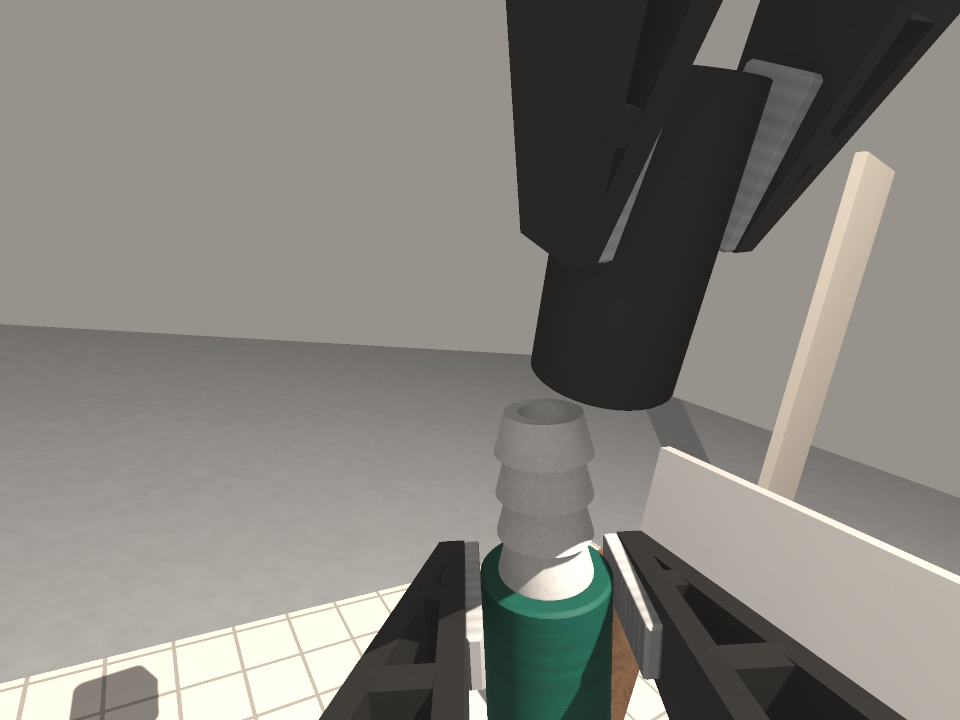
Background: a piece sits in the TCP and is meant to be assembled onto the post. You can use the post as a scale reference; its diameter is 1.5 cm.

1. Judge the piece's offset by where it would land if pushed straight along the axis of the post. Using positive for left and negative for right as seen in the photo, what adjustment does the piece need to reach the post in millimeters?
+8.3 mm
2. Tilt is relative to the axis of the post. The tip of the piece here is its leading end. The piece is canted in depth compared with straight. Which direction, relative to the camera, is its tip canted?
Away from the camera
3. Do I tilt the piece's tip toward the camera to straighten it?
Yes.
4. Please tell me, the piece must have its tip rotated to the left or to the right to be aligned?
To the right.
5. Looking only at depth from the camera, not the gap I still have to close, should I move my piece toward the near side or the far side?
Toward the near side.
